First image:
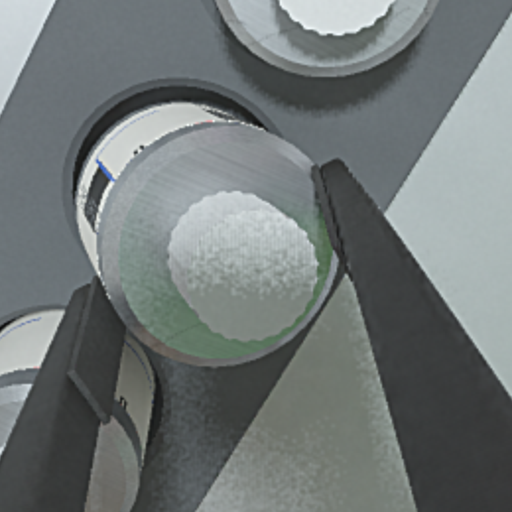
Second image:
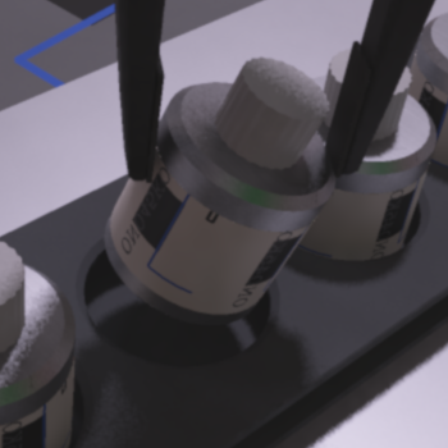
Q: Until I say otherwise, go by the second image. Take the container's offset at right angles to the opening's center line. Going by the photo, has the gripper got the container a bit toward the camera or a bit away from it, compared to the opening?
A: A bit away from the camera, 1.2 mm.
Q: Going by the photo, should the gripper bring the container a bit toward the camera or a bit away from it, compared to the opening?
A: A bit toward the camera, 1.2 mm.
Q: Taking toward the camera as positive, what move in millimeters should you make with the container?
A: 1.2 mm
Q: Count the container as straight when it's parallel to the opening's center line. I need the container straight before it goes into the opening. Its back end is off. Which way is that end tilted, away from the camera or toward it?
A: Away from the camera.
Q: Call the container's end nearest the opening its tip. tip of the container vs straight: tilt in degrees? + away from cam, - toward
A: -3°
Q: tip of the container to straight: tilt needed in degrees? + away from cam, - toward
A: +3°
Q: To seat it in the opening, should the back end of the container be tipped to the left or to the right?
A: left
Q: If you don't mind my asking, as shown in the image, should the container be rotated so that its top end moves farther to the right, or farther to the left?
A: Its top end should move 18° farther to the left.
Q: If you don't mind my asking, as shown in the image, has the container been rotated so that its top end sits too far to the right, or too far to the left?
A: Its top end sits 18° too far to the right.
